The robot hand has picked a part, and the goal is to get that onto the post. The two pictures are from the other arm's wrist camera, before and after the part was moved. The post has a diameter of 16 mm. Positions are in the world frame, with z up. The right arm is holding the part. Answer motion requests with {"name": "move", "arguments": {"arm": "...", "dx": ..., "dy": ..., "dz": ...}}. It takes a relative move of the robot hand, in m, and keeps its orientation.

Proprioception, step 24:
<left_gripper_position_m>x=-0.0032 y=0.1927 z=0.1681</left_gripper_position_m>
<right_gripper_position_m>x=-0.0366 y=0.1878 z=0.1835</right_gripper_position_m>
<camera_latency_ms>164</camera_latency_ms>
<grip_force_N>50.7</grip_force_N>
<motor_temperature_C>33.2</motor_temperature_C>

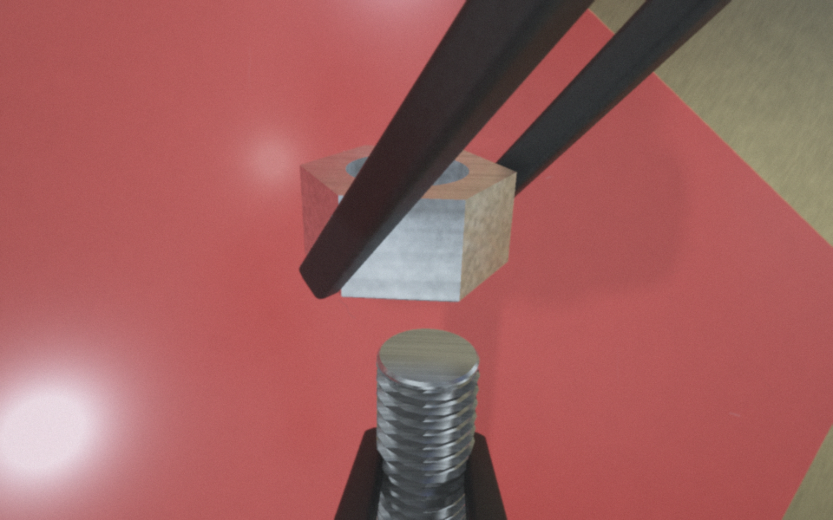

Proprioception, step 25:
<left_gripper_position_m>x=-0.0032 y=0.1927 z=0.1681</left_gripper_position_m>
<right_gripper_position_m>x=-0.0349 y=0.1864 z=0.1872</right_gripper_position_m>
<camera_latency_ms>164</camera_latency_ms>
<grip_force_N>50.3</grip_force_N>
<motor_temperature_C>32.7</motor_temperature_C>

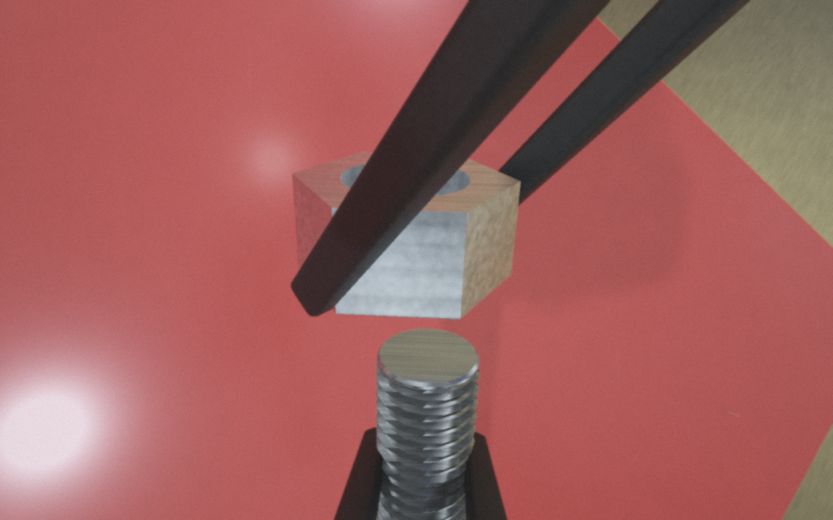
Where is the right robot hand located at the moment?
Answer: x=-0.0349 y=0.1864 z=0.1872

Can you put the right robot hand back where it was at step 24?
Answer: {"name": "move", "arguments": {"arm": "right", "dx": -0.0017, "dy": 0.0014, "dz": -0.0037}}
